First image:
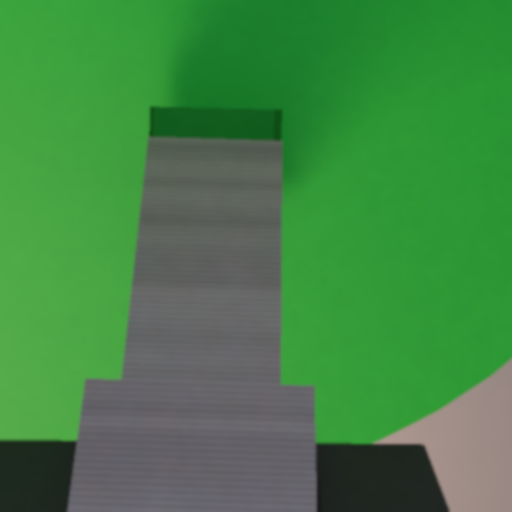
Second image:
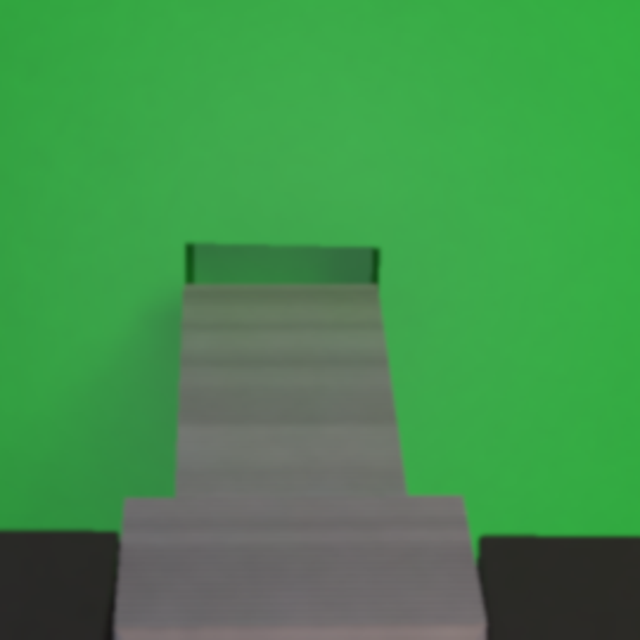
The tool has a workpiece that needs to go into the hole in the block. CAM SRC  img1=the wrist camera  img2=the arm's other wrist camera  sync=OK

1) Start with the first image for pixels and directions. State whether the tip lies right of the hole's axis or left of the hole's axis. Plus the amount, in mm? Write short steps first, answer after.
Tip at [214, 192], hole at [214, 166]
Gap along the axis ≈ 4.6 mm
Pushed straight in, it lands at [214, 165]
Its miss has a component of 0.0 px right
Scale that way ≈ 11.82 px/mm
Offset = 0.0 / 11.82 = 0.0 mm
So: 0.0 mm
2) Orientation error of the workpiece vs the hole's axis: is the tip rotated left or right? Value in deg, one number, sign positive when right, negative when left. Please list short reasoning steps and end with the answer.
Tip at [214, 192]
30 mm back along its center line: [199, 460]
If it were straight, that would be at [214, 406]
The difference has a component of 15.7 px left
At about 14.76 px/mm, that's 15.7 / 14.76 = 1.1 mm
Its rear end leans asin(1.1 / 30) = 2° that way, so its tip points right
So: 2
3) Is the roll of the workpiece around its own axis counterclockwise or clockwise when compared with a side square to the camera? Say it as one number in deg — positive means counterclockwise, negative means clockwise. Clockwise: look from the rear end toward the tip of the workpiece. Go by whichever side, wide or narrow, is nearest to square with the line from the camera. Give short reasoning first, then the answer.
Across its tip, its midline runs from [148, 189] to [280, 194]
Square to the camera, that would run from [148, 188] to [279, 195]
So it's rolled about 2° counterclockwise
So: 2
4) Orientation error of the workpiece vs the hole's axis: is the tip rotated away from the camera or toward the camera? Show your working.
If it were straight, the workpiece would be seen about 29° from end-on
It's seen about 38° from end-on
Its rear end leans 38 - 29 = 9° away from the camera, so its tip points toward the camera
So: Toward
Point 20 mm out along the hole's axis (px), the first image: [214, 292]
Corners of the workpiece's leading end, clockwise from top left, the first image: [148, 136], [282, 141], [277, 244], [149, 240]
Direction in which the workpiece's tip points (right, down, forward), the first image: [0.02, -0.57, 0.82]
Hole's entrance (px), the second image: [281, 328]
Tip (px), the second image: [279, 374]
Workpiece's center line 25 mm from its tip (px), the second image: [290, 591]
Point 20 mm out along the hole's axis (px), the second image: [275, 538]
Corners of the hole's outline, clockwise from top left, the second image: [185, 242], [380, 247], [373, 410], [184, 406]
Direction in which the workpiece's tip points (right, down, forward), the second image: [-0.05, -0.29, 0.96]
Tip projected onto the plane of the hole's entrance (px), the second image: [281, 329]
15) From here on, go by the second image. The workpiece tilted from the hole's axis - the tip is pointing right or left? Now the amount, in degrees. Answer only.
Left, 2°
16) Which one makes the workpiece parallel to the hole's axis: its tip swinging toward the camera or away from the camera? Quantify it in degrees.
Toward, 9°
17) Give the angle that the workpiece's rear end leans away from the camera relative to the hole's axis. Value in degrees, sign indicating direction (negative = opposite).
-9
